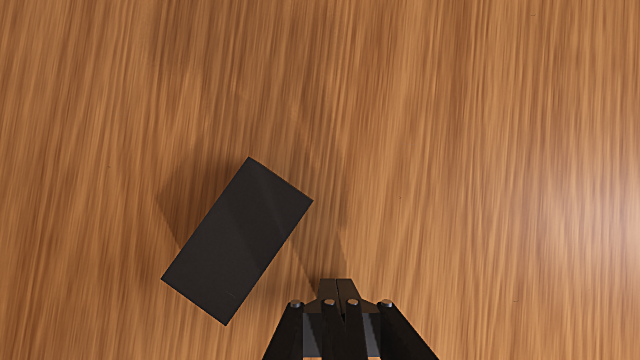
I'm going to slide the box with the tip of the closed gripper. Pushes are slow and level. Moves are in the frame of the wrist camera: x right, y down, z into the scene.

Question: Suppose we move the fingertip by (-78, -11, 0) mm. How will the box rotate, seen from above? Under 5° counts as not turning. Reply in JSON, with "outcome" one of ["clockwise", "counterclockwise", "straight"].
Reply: {"outcome": "clockwise"}

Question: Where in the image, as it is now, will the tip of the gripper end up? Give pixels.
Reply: (199, 276)
